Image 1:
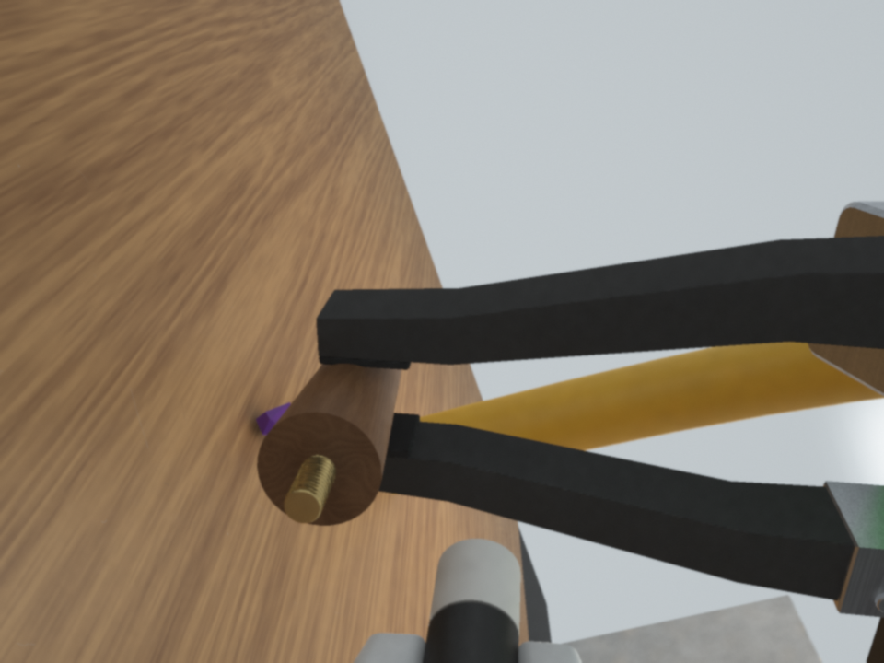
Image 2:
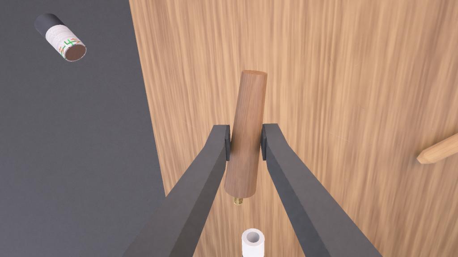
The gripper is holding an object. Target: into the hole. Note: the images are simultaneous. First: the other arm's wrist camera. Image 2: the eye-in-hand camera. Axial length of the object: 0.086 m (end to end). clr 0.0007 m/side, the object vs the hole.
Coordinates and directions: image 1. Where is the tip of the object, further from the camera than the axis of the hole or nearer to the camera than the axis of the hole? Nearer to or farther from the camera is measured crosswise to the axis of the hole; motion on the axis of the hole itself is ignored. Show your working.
Image 1: tip at [302, 507], hole at [479, 569]
Image 2: tip at [238, 202], hole at [253, 237]
Let g be the gap along the axis, d the offset away from image 1's camera, and s the offset to the right in image 1
s ≈ -28.5 mm
In image 1 it looks 6.2 mm out along the axis: 0.67 g - 0.73 d - 0.12 s = 6.2
In image 2 it looks -9.8 mm across the axis (right is positive): 0.97 d + 0.23 s = -9.8
Solving: g = 0.5 mm, d = -3.3 mm
So: nearer
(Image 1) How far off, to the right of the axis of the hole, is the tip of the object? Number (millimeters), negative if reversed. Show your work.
Tip at [302, 507], hole at [479, 569]
Gap along the axis ≈ 0.5 mm
Pushed straight in, it lands at [301, 509]
Its miss has a component of 186.8 px to the left
Scale that way ≈ 6.56 px/mm
Offset = 186.8 / 6.56 = 28.5 mm
So: -28.5
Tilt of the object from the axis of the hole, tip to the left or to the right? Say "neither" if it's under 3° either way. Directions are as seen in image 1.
neither
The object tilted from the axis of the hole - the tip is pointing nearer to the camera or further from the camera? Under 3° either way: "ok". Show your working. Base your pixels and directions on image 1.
Tip at [302, 507]
50 mm back along its center line: [357, 386]
If it were straight, that would be at [364, 357]
The difference has a component of 28.6 px further from the camera
At about 4.15 px/mm, that's 28.6 / 4.15 = 6.9 mm
Its back end leans asin(6.9 / 50) = 8° that way, so its tip points nearer to the camera
So: nearer
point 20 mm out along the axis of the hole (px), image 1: [486, 490]
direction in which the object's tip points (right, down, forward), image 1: [-0.07, 0.31, -0.95]
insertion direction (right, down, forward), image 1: [-0.10, 0.43, -0.90]
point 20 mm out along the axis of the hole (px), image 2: [252, 209]
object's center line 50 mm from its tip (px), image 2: [246, 134]
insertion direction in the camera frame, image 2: [0.05, 0.91, 0.41]
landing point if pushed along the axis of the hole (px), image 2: [238, 202]
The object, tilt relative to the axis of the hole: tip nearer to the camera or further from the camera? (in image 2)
nearer
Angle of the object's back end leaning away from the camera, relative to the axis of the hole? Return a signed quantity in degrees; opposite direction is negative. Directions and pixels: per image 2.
2
